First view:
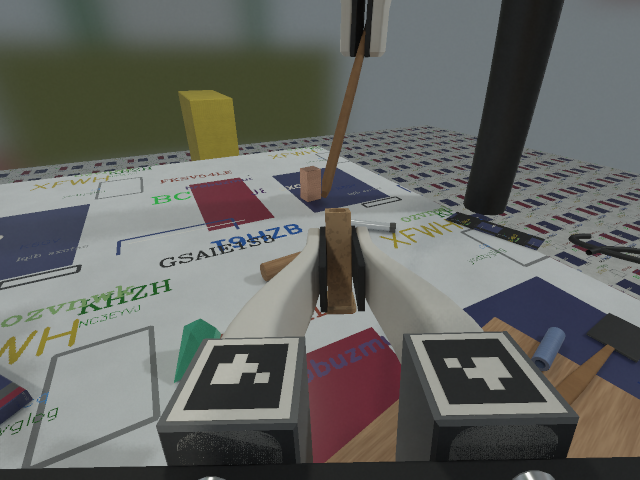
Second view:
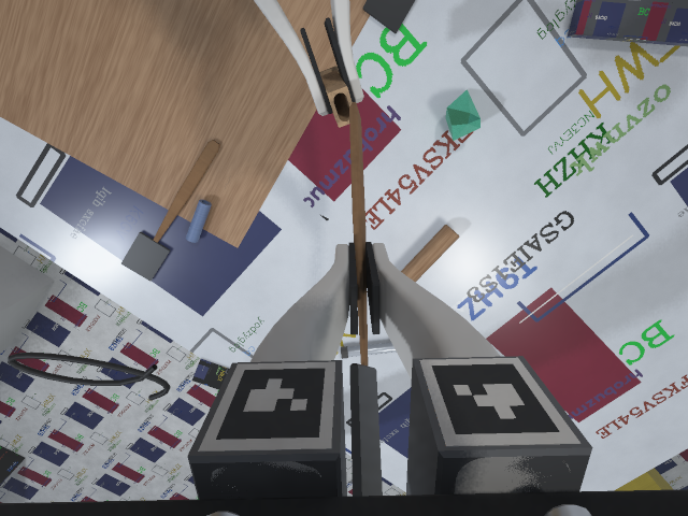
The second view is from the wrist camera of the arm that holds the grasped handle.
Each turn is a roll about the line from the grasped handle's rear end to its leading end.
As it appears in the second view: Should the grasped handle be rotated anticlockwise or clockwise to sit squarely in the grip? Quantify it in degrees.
14° clockwise
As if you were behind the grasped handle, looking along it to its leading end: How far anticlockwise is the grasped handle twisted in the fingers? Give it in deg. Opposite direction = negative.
+14
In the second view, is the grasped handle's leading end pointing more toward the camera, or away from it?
Away
